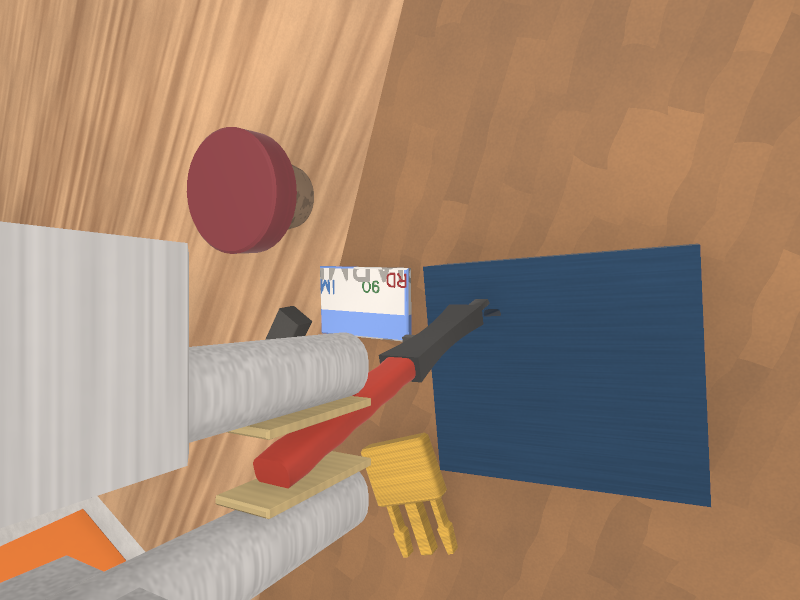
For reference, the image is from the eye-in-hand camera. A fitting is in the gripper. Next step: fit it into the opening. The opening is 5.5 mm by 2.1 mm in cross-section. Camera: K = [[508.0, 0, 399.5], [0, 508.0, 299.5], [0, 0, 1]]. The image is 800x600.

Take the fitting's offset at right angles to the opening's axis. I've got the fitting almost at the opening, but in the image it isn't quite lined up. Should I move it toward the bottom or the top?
bottom
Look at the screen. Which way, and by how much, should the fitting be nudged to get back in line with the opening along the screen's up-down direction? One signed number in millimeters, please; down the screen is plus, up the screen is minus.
+4.2 mm
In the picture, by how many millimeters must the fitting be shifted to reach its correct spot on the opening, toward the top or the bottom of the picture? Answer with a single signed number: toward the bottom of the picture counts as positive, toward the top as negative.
+4.2 mm
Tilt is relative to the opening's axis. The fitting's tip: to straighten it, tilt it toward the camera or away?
Away, by 3.2°.
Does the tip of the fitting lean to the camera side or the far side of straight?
It leans to the camera side, by 3.2°.
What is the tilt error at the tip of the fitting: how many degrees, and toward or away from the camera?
3.2° toward the camera
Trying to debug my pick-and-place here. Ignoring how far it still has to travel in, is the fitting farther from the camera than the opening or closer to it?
Farther
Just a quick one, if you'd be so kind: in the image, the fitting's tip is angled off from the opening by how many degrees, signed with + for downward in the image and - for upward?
-8.8°
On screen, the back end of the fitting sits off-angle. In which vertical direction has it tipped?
Down
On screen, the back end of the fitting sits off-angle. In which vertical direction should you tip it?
Up
